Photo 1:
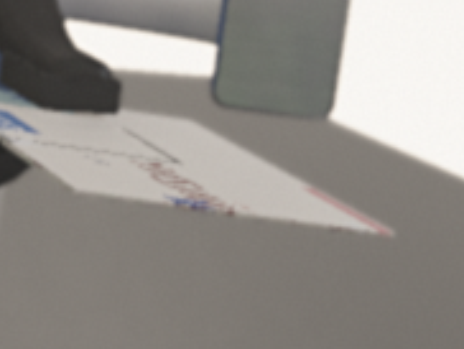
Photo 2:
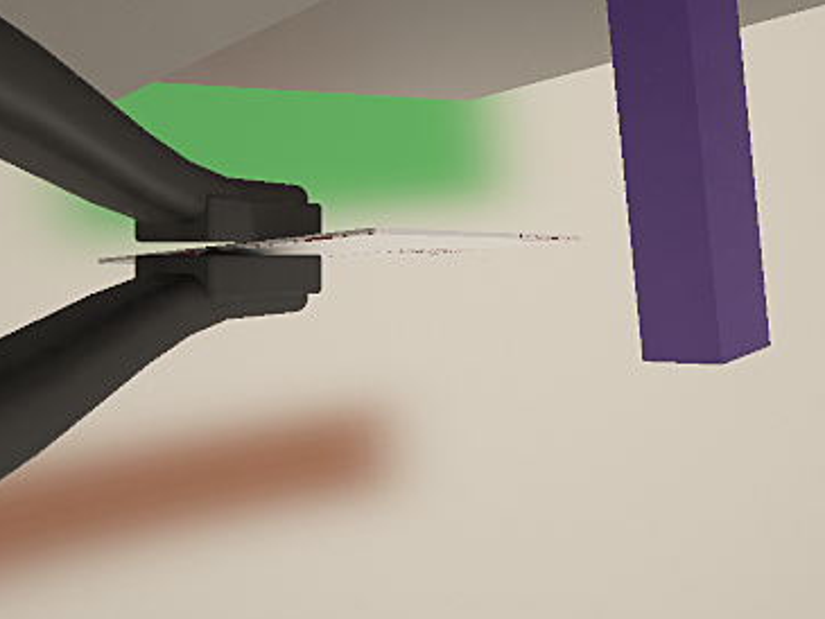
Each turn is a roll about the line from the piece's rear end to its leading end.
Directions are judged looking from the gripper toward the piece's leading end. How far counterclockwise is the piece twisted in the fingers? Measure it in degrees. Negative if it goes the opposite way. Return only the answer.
5
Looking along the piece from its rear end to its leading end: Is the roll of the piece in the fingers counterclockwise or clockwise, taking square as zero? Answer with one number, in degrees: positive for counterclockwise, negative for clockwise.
5
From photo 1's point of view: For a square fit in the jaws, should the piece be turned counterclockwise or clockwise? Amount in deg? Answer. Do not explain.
5° counterclockwise
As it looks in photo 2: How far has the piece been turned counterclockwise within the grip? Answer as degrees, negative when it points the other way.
5
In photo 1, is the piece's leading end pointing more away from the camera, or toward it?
toward
